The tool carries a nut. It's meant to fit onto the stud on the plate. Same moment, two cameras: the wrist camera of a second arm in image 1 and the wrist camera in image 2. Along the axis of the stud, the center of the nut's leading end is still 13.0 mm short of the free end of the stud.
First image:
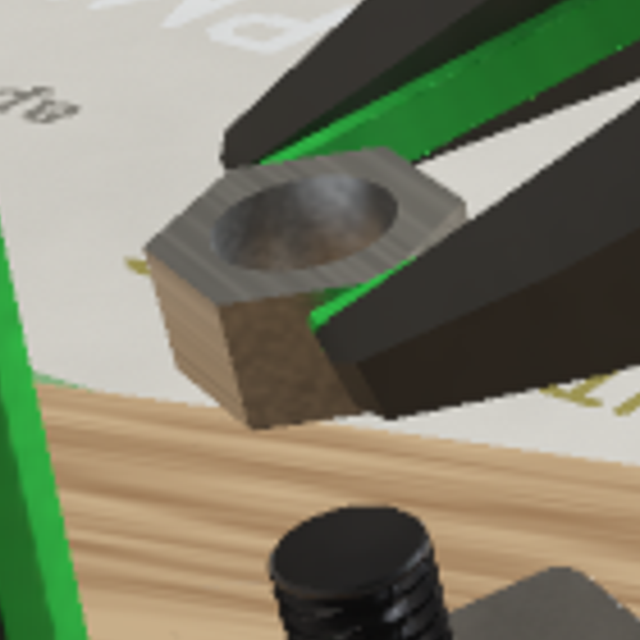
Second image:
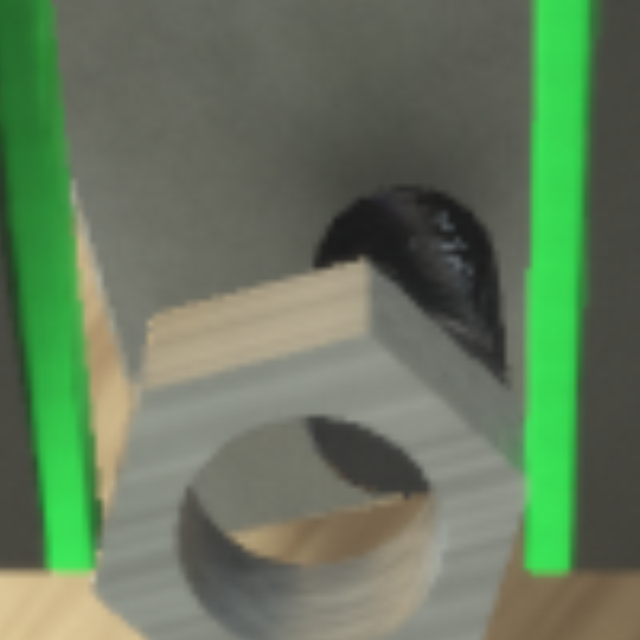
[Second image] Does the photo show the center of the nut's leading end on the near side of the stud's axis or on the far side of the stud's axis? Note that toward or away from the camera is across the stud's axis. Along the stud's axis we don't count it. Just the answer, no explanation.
near side

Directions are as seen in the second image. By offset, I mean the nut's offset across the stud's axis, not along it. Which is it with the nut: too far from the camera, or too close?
Too close to the camera, 2.6 mm.

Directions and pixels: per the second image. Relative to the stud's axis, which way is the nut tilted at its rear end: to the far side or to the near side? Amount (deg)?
0°

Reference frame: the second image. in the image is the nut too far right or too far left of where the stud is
too far left

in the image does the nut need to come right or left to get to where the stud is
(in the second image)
right
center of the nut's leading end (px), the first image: (334,349)
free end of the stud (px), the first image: (348,546)
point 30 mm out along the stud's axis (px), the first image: (256,169)
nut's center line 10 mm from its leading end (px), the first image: (304,225)
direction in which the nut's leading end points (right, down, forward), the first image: [0.10, 0.79, 0.60]
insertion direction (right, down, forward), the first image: [0.10, 0.81, 0.58]
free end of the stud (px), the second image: (404,406)
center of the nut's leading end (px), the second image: (311,452)
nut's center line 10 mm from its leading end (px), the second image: (310,537)
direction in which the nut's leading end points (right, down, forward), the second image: [-0.04, -0.43, 0.90]
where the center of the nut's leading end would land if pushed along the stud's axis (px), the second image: (319,358)
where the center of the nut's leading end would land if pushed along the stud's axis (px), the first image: (371,503)
